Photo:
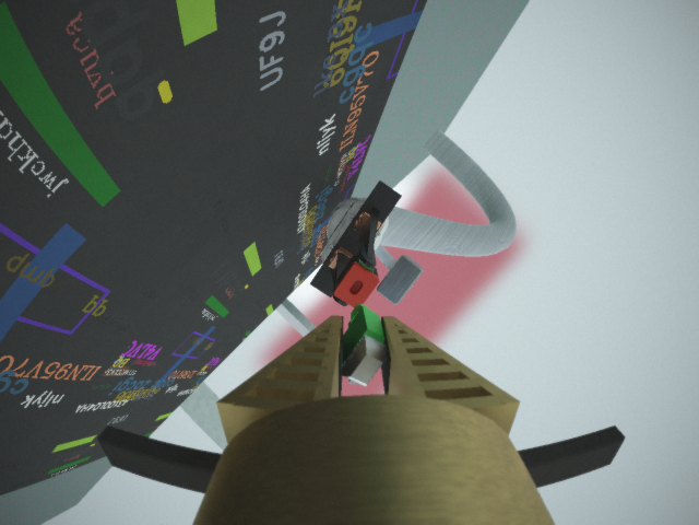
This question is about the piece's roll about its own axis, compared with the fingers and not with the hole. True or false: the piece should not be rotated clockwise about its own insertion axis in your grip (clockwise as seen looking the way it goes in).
True
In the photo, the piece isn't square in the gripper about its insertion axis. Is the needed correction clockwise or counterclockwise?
Counterclockwise
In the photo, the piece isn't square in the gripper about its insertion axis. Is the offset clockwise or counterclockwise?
Clockwise
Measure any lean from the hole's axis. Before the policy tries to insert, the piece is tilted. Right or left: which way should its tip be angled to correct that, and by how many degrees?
Right, 3 degrees
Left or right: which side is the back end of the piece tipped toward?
Right
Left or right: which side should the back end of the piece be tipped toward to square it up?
Left
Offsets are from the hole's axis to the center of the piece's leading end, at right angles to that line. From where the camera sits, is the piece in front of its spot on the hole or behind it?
behind
